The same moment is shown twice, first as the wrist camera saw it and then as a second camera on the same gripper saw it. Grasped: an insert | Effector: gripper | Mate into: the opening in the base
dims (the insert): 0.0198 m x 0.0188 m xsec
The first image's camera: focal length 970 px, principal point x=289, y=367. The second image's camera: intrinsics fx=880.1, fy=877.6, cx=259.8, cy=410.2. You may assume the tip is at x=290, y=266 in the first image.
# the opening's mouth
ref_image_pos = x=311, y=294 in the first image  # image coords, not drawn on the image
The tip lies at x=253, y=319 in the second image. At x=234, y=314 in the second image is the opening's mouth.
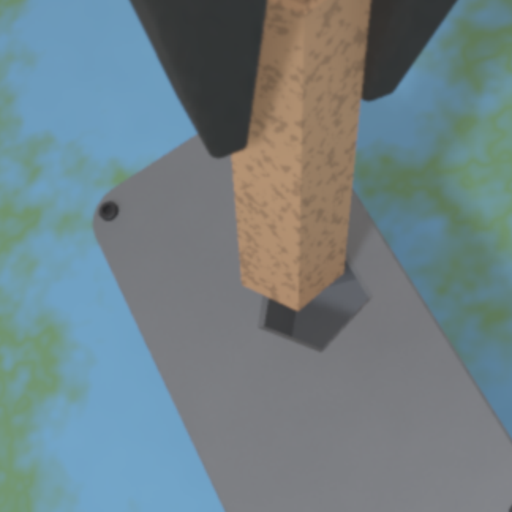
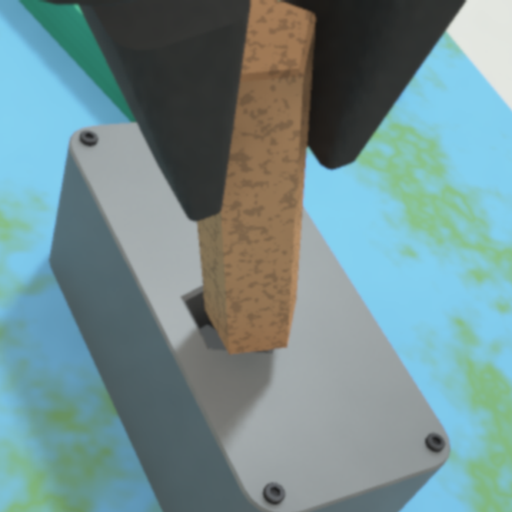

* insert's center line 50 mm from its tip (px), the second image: x=251, y=154
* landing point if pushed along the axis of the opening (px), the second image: x=246, y=332
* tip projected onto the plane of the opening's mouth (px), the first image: x=297, y=276
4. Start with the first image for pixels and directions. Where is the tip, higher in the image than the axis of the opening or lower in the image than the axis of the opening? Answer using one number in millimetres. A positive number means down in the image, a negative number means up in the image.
-4.3
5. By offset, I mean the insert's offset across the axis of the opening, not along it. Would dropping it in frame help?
Yes
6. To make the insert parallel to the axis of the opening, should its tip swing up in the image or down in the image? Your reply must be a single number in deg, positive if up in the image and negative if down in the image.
8
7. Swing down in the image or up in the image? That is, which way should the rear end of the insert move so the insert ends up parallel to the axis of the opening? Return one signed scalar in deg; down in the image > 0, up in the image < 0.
8
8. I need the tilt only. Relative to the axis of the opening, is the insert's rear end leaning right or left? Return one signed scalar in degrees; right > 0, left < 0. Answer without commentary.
17
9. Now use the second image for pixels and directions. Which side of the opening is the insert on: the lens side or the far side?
the lens side
